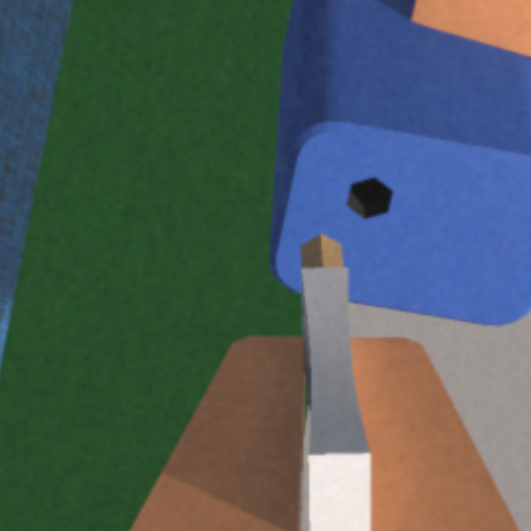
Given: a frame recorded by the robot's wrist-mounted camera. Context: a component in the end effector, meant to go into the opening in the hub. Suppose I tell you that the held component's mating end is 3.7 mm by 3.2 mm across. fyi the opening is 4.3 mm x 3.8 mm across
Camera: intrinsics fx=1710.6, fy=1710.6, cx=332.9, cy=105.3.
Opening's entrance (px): (369, 198)
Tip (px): (320, 254)
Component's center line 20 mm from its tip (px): (328, 350)
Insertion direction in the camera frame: [0.00, -0.45, 0.90]
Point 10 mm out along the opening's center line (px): (371, 258)
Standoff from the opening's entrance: 10.8 mm
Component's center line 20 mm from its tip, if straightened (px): (318, 403)
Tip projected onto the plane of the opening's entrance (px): (322, 189)

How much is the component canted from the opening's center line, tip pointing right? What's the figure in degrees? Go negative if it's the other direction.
-2

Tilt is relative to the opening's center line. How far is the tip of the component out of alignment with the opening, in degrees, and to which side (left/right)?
2 degrees, left

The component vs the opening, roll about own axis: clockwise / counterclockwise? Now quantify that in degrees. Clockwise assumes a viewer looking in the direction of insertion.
12° counterclockwise

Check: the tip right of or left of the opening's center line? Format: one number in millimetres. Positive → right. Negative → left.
-4.1

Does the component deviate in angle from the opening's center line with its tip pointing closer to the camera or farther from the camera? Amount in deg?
12° farther

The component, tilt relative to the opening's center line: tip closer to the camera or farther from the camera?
Farther

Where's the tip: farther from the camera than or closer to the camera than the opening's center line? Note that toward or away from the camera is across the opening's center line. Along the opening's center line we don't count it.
Closer

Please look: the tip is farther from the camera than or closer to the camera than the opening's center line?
Closer
